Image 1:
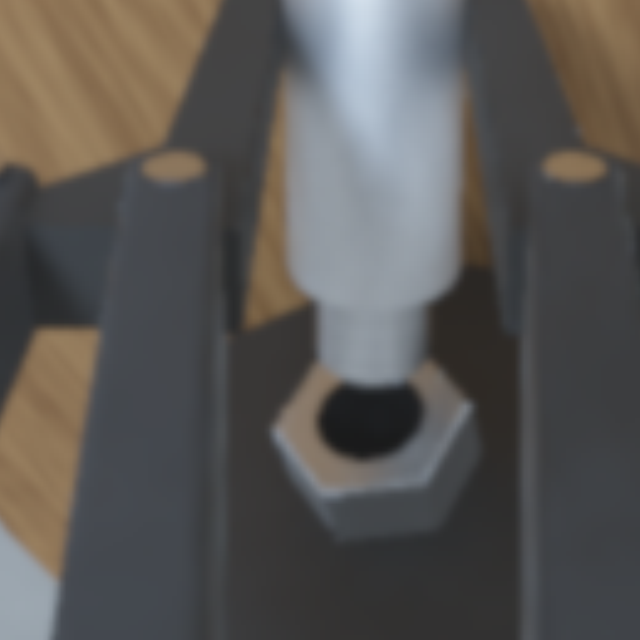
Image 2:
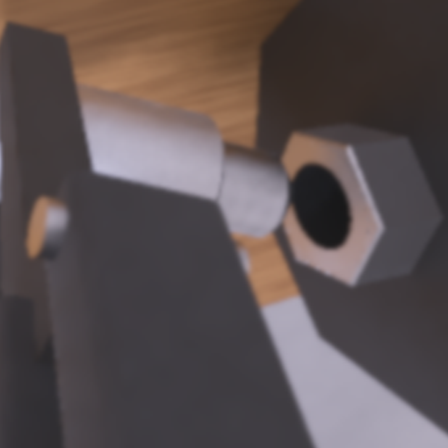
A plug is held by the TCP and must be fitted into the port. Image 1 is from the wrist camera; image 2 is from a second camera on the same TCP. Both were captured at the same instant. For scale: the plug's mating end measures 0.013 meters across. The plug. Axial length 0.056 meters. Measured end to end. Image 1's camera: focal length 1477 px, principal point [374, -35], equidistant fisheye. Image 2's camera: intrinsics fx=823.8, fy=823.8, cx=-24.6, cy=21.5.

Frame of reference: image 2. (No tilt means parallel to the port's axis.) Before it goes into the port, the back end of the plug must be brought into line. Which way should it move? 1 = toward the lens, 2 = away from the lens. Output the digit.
1

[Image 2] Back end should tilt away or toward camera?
toward

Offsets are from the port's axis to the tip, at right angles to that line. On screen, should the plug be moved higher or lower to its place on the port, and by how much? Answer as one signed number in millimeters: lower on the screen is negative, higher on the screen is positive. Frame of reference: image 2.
-2 mm

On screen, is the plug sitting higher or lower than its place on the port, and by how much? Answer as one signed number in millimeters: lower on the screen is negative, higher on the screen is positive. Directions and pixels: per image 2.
+2 mm

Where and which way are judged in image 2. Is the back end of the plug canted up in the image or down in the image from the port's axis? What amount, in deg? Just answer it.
Up, 20.6 degrees

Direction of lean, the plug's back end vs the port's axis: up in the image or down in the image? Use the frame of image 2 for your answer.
Up

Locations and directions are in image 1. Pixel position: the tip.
[374, 365]

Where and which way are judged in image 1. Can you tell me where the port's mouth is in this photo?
[370, 415]

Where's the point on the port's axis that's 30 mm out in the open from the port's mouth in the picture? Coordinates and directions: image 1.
[320, 257]

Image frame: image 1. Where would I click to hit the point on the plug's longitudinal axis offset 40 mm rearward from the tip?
[374, 53]

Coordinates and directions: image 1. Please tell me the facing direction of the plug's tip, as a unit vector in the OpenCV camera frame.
[0.00, 0.95, 0.33]

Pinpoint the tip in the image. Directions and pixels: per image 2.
[275, 197]

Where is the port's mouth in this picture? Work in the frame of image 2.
[320, 206]

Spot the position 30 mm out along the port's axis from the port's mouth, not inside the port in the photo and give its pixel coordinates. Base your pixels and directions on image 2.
[150, 236]

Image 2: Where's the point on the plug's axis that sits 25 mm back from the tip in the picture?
[122, 161]

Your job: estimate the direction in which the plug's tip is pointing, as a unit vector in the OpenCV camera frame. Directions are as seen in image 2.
[0.96, 0.24, 0.14]

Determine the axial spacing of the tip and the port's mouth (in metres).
0.008 m

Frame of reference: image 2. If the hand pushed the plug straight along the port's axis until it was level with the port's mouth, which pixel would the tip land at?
[317, 189]

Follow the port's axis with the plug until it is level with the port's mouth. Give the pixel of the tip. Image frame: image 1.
[385, 403]

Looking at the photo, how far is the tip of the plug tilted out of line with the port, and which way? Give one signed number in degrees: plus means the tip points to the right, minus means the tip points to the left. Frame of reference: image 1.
-13.7°

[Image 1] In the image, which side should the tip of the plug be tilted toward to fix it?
Right
